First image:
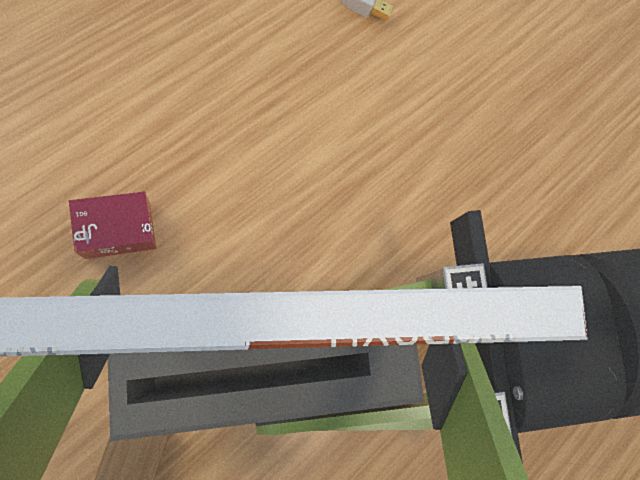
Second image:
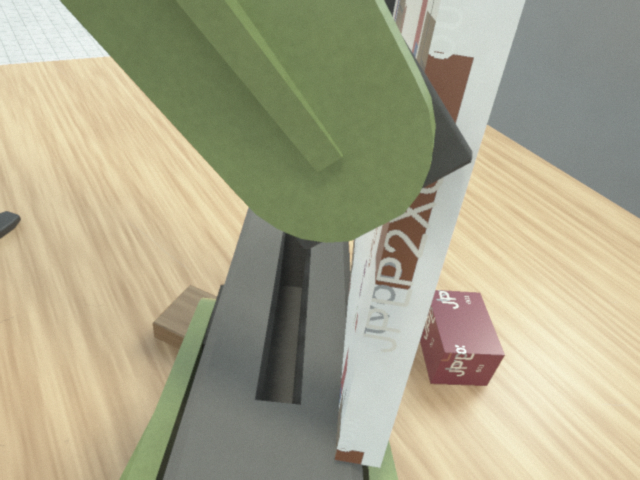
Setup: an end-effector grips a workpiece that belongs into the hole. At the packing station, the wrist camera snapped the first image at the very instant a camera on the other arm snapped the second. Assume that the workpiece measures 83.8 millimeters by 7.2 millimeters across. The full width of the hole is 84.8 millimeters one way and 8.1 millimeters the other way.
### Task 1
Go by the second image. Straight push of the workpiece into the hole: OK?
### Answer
Not yet. Turn the workpiece 4.7° counterclockwise, as seen from its back end. Shift the workpiece 17.7 mm left and 10.3 mm to the far side. Then guide it straight in.
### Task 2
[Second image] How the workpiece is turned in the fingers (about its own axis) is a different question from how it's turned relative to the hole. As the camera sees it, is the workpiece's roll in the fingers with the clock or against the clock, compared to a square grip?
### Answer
against the clock
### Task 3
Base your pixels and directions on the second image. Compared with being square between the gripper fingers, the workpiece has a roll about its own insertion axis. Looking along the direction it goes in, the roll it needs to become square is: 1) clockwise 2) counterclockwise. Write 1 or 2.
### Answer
1
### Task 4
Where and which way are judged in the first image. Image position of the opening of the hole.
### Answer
(250, 377)
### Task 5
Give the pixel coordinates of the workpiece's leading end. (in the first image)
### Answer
(280, 326)
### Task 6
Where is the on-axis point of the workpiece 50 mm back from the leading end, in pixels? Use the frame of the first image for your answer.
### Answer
(278, 324)
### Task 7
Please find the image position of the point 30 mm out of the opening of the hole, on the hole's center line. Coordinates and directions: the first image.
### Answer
(244, 387)
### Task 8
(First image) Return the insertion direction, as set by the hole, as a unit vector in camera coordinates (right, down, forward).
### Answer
[-0.08, 0.18, 0.98]
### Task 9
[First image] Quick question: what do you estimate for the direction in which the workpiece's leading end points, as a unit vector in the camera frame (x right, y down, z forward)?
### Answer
[-0.08, 0.18, 0.98]
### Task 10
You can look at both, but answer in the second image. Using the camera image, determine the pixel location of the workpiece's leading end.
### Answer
(363, 301)
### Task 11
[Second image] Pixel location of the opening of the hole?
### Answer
(293, 266)
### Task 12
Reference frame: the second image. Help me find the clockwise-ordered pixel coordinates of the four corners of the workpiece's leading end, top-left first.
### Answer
(357, 214), (377, 218), (376, 467), (337, 460)
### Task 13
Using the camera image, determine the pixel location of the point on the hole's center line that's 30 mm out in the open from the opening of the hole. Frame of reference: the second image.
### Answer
(307, 152)
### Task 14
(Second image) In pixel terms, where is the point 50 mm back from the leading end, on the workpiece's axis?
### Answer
(412, 78)
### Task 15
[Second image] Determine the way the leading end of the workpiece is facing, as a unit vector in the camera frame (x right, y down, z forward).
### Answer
[-0.13, 0.85, 0.51]
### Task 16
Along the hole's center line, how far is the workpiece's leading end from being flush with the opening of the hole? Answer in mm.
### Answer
0.7 mm
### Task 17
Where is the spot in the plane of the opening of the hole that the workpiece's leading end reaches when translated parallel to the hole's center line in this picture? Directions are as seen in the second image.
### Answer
(363, 303)
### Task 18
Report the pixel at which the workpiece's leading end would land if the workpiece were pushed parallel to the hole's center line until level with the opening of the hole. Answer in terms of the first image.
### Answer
(280, 326)
